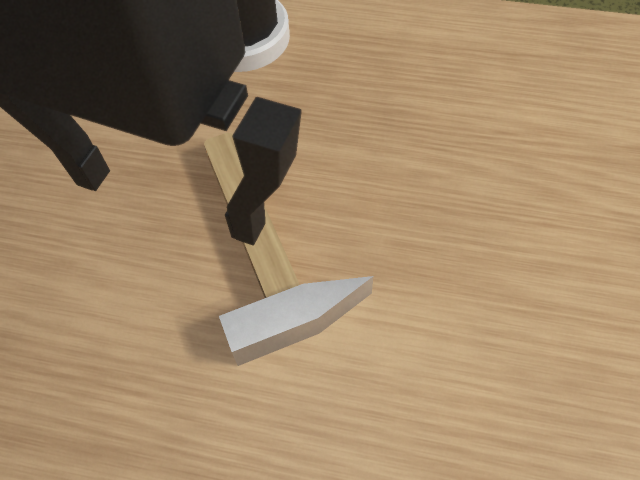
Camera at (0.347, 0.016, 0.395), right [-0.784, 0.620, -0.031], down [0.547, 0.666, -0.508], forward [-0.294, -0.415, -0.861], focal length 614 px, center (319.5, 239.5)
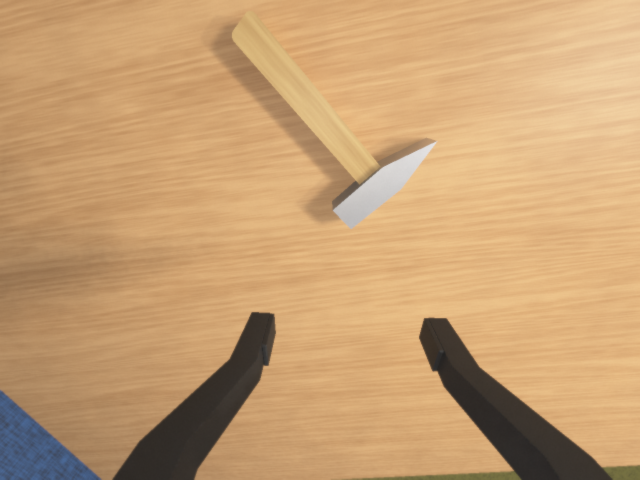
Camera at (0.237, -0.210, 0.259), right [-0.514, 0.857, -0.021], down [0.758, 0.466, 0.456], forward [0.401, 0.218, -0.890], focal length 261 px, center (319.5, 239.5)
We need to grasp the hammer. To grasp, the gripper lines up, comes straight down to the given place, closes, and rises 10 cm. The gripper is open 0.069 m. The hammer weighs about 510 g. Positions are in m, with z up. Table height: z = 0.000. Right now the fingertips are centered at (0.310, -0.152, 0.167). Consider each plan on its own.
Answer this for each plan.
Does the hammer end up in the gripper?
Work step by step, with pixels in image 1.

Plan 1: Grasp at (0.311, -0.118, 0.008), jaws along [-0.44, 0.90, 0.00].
Open fingertips: (208, 352) and (301, 396)
Their height above the table: 0.008 m
Way in: clear.
The fingers overlap it by 0.018 m from their tips.
They only catch its edge, so the first finger pushes it aside.
Answer: No

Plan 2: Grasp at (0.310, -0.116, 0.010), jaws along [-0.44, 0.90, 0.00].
Open fingertips: (211, 352) and (305, 396)
Their height above the table: 0.010 m
Way in: clear.
The fingers overlap it by 0.016 m from their tips.
They meet a corner or a slope.
That's too steep for friction to hold.
Answer: No
